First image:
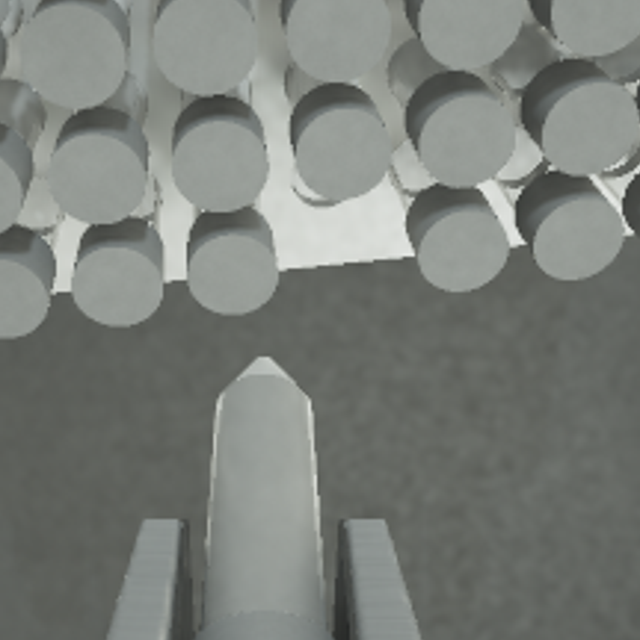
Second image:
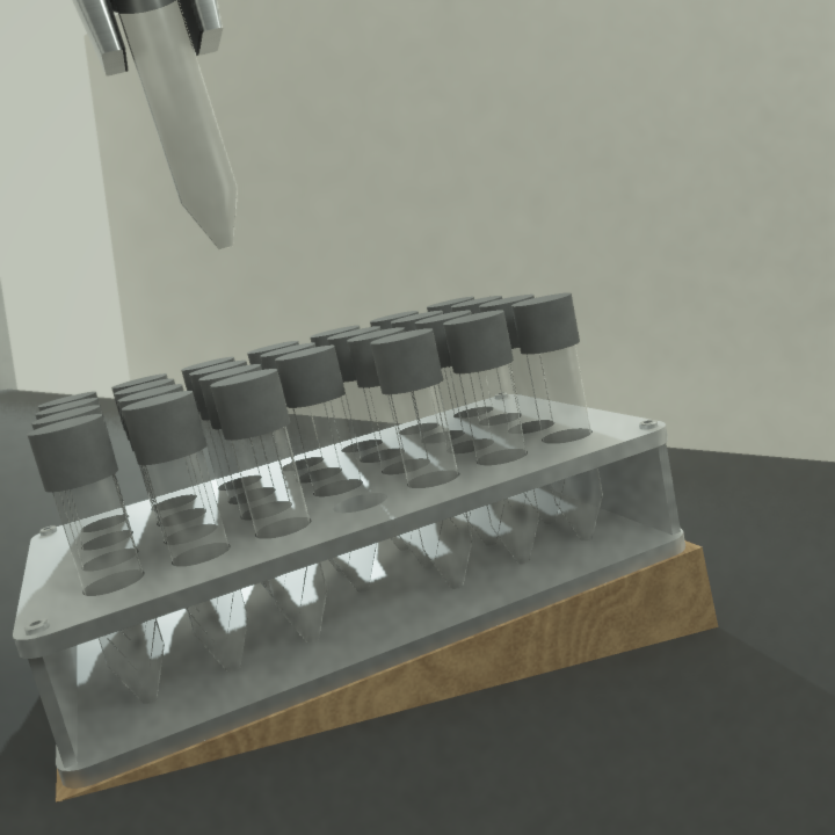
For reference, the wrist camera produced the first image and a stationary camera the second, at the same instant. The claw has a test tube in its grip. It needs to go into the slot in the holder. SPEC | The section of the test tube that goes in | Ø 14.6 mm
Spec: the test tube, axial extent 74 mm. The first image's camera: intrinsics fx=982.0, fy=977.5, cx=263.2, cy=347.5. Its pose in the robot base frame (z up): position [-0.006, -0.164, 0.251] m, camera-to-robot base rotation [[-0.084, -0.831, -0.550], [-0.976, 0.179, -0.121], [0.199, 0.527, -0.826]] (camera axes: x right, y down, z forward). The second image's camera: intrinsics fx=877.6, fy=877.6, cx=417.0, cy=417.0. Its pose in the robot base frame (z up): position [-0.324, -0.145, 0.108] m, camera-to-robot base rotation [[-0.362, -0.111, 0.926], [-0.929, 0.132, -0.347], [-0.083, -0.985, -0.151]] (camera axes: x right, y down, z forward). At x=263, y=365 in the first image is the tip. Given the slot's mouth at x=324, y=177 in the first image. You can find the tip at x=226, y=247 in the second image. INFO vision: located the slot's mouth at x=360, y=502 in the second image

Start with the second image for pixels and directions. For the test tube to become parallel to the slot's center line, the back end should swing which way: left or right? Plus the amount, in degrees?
right, 3.5°
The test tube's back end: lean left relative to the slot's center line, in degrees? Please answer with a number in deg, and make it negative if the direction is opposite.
+3.5
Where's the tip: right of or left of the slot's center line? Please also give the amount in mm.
left, 18 mm
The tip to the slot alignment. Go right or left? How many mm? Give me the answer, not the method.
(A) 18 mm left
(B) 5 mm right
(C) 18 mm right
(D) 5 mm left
C
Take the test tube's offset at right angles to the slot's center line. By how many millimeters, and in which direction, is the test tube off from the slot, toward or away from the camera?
3 mm toward the camera
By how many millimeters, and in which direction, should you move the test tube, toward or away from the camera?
3 mm away from the camera
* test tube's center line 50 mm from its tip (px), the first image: x=263, y=595
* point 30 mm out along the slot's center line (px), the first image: x=340, y=237
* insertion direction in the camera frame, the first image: [-0.06, -0.55, 0.83]
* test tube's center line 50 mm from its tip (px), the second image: x=160, y=44
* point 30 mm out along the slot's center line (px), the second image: x=335, y=397
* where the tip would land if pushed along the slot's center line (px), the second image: x=296, y=522
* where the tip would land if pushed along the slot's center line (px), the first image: x=244, y=181
